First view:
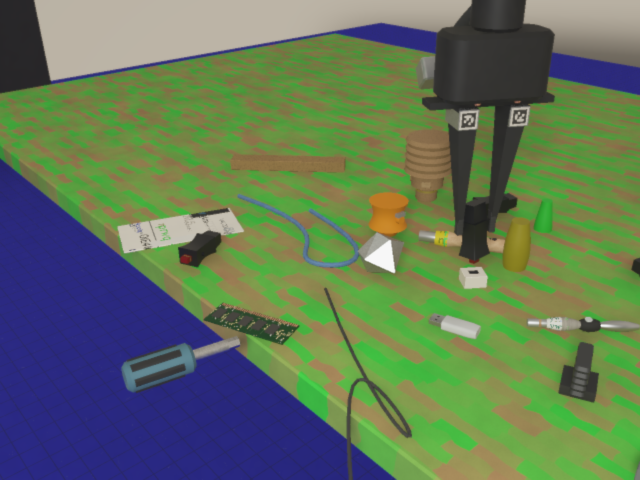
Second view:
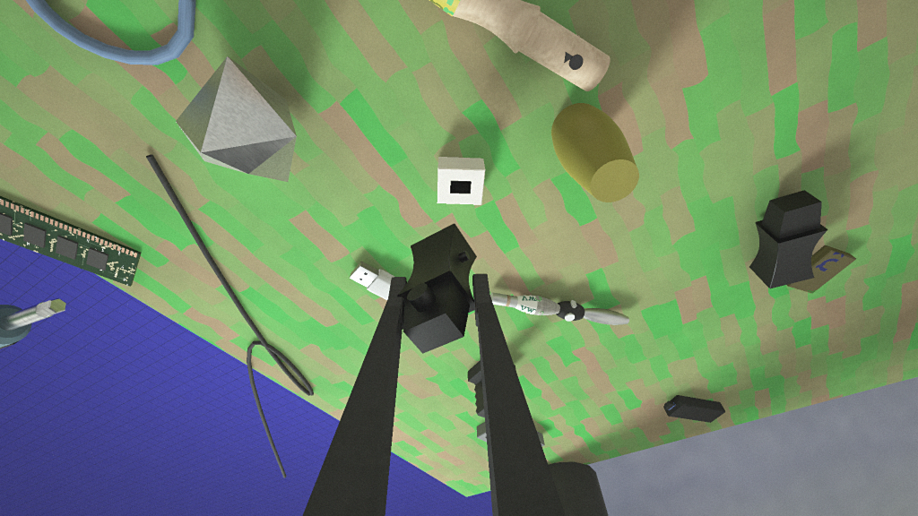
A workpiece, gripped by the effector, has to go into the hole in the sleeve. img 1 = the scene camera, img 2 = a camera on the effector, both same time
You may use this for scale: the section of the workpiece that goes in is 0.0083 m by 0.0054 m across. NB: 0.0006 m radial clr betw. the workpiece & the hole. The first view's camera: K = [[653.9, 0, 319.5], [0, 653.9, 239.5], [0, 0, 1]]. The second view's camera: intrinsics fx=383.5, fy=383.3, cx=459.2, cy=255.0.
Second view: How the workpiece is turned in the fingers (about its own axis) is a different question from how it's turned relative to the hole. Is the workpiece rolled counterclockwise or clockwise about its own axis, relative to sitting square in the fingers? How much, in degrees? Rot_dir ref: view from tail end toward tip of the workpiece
Counterclockwise, 28.9°
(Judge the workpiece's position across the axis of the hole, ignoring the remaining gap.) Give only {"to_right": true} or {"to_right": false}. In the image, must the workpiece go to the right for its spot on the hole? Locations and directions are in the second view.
{"to_right": true}
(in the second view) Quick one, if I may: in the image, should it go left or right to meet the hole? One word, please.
right
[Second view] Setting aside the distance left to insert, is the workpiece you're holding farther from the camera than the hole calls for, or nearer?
Farther
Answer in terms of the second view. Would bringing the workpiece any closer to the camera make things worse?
No
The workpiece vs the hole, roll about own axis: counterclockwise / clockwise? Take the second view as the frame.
Counterclockwise
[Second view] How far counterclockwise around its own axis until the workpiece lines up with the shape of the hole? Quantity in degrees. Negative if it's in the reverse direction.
-33.8
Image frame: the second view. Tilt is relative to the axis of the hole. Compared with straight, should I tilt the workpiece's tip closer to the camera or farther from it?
Closer to the camera.
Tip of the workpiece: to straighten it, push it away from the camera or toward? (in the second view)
Toward
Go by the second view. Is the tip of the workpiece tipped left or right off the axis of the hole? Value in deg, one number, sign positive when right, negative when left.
+3.2
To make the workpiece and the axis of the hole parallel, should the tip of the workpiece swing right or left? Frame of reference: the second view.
Left
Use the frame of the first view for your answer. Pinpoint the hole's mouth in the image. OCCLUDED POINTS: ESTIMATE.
(473, 272)
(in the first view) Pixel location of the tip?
(474, 261)
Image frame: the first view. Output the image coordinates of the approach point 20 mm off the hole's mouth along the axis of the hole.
(475, 254)
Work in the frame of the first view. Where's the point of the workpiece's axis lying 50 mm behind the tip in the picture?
(474, 211)
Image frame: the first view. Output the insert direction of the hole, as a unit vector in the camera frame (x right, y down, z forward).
[0.01, 0.88, 0.47]
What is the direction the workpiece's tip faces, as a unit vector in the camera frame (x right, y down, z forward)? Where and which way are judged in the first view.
[0.09, 0.92, 0.38]
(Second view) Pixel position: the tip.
(444, 242)
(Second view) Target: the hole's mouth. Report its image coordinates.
(460, 187)
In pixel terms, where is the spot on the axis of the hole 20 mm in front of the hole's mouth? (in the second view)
(462, 210)
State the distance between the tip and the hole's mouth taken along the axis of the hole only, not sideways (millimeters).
21.4 mm
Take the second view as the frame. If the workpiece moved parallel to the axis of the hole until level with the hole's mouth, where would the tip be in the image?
(444, 216)
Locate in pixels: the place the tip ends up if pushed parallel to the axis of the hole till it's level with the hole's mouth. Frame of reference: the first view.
(472, 281)
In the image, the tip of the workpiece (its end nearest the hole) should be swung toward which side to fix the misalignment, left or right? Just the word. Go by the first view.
left
